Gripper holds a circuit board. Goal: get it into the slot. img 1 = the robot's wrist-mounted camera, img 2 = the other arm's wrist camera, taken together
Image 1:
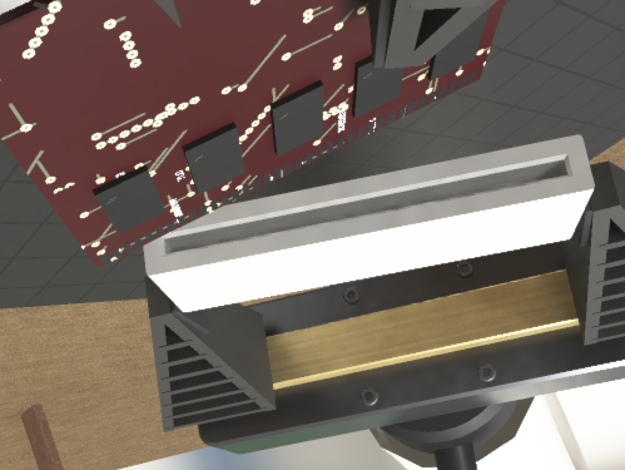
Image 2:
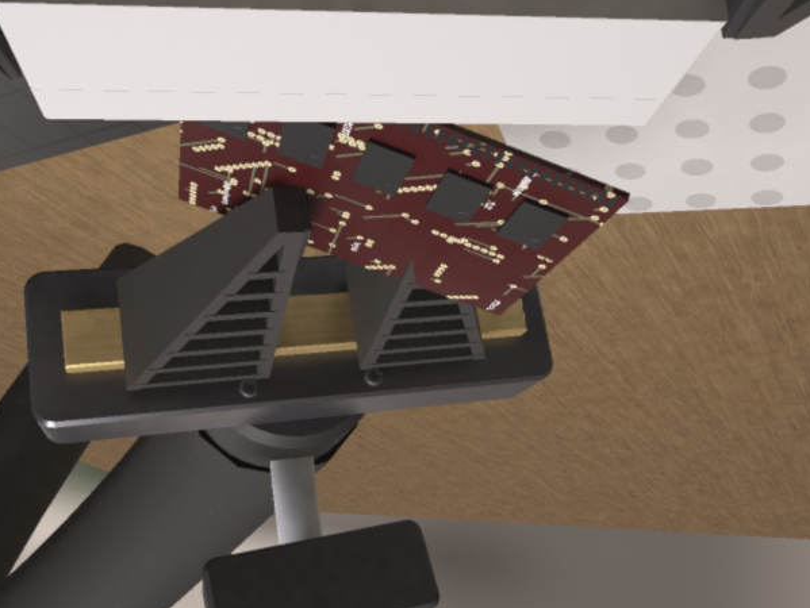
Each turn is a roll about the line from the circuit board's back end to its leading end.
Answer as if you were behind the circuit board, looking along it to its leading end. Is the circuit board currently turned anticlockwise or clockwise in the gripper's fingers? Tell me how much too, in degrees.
anticlockwise, 24.8°

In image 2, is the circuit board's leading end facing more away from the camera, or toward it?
toward

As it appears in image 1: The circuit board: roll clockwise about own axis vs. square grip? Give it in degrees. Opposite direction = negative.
-24.8
